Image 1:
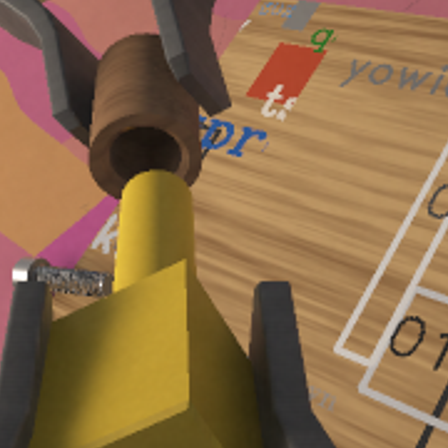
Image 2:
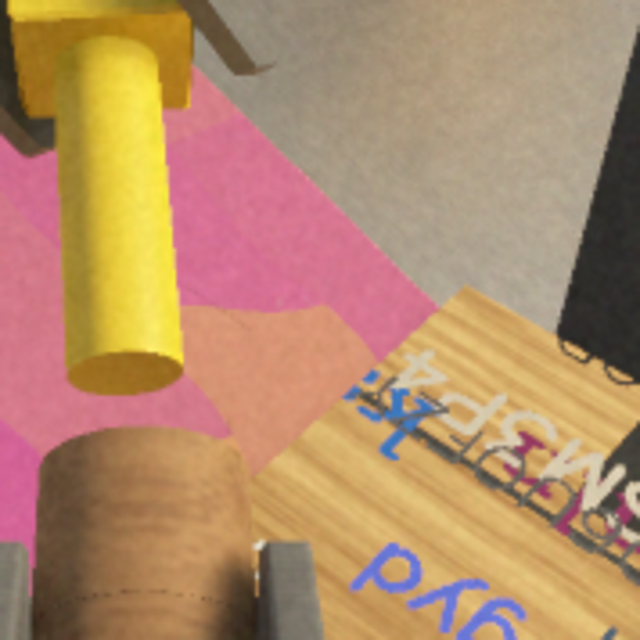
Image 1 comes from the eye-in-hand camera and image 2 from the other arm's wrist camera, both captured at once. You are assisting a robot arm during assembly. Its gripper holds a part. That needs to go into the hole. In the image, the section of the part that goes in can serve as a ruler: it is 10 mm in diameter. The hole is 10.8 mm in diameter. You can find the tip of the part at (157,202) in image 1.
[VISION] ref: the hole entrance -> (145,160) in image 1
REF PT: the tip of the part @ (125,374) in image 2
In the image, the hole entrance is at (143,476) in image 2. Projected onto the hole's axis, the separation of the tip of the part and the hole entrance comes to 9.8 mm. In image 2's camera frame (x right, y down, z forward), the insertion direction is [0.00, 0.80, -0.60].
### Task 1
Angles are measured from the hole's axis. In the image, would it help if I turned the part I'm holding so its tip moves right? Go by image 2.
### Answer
No

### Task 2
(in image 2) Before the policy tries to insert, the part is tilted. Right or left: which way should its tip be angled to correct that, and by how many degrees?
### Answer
Left, 4 degrees

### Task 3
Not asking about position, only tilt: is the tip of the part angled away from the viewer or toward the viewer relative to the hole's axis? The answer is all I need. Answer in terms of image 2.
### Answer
away

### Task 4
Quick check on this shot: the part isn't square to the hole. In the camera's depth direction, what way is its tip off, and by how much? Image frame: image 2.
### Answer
Away from the camera, 8°

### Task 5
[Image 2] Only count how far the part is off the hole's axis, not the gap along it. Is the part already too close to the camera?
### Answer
No

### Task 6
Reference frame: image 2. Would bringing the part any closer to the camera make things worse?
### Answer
No

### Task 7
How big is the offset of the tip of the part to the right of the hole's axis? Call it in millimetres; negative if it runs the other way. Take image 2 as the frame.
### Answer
-1.6

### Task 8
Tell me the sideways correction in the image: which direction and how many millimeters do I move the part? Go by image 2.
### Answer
Right, 1.6 mm
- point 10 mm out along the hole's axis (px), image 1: (144,203)
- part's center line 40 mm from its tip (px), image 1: (152,401)
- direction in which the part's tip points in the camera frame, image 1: [-0.01, -0.40, 0.92]
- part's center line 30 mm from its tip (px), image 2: (106,80)
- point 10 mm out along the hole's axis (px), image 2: (143,367)
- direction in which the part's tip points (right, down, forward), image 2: [0.07, 0.88, -0.47]
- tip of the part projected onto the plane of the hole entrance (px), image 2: (124,480)
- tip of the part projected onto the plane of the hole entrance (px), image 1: (157,160)
